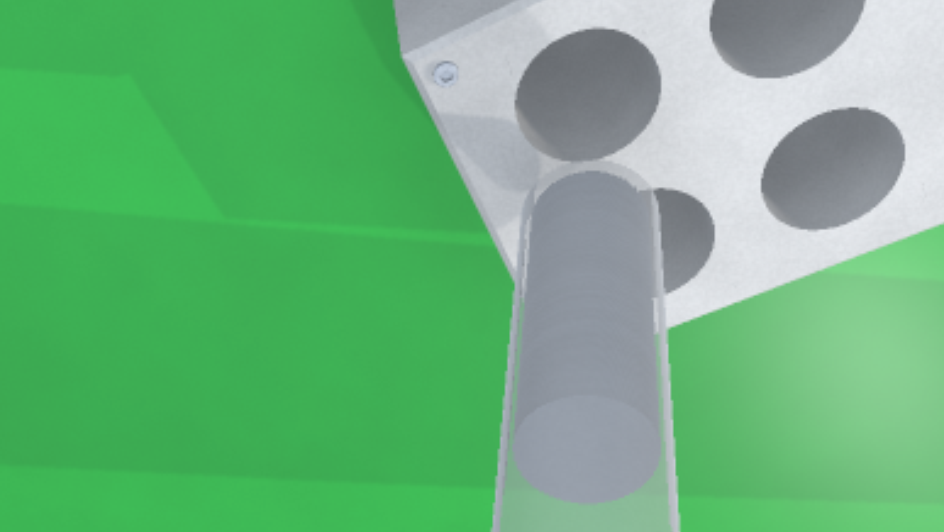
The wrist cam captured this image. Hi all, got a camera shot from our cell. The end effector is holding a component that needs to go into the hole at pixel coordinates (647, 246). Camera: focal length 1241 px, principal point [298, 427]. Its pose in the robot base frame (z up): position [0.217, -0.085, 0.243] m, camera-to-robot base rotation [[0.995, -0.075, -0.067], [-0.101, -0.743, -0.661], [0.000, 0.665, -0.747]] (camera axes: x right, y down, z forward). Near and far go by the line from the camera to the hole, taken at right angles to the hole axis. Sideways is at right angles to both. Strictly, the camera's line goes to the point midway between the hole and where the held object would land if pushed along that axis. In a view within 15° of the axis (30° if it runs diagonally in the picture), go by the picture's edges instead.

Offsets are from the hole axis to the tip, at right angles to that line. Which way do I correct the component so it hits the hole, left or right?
right
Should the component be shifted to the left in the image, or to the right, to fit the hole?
It should be shifted to the right.
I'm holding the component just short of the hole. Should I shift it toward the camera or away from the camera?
I should shift it away from the camera.
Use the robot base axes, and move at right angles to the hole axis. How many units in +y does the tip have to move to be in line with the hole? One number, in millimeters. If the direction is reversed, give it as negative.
-14.2
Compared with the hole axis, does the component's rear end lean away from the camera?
No
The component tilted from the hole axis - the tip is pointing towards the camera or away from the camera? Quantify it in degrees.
5° away
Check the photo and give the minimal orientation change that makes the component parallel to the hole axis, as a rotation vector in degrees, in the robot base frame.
[1, 10, 0]
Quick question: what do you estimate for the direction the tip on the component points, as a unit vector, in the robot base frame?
[0.18, -0.03, -0.98]
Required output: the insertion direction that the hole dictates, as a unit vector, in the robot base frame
[0.00, 0.00, -1.00]
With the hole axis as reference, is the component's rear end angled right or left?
Left
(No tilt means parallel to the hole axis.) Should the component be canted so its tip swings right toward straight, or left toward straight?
Left
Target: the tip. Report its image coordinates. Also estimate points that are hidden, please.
[589, 216]
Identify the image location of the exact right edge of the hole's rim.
[713, 221]
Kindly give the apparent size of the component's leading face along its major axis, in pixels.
124
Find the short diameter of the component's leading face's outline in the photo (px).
104
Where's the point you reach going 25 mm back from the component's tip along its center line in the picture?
[588, 300]
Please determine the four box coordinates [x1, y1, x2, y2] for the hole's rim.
[580, 188, 714, 299]
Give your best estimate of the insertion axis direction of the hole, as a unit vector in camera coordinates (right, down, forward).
[0.00, -0.66, 0.75]
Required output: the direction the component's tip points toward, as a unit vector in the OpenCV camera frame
[0.18, -0.65, 0.74]
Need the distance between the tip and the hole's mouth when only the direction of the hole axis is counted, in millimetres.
10.5
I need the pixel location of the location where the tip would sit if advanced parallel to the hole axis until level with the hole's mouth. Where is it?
[578, 185]
